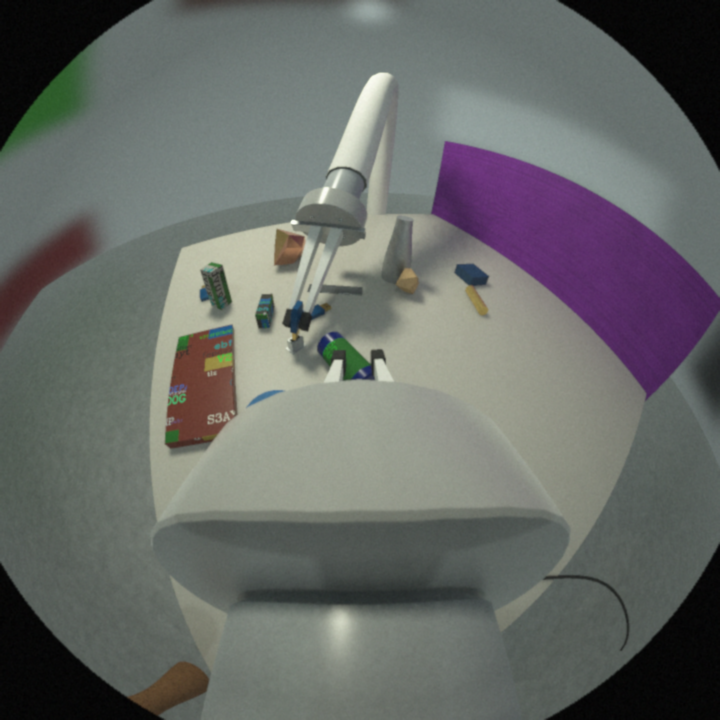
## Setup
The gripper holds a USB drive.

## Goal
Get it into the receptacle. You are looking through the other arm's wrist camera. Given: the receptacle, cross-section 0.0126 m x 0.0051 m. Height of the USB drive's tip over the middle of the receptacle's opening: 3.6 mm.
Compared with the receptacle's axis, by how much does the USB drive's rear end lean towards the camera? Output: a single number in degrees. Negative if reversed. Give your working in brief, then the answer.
If it were straight, the USB drive would be seen about 47° from end-on
It's seen about 45° from end-on
Its rear end leans 47 - 45 = 2° towards the camera, so its bottom points away from the camera
So: 2
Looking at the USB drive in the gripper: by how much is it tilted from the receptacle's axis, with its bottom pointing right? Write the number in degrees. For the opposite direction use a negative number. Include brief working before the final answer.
Bottom at (295, 336)
30 mm back along its center line: (296, 315)
If it were straight, that would be at (293, 314)
The difference has a component of 3.8 px right
At about 0.98 px/mm, that's 3.8 / 0.98 = 3.9 mm
Its rear end leans asin(3.9 / 30) = 7° that way, so its bottom points left
So: -7
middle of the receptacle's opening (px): (295, 338)
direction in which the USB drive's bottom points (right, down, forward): [-0.20, 0.65, 0.74]
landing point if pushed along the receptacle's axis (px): (296, 338)
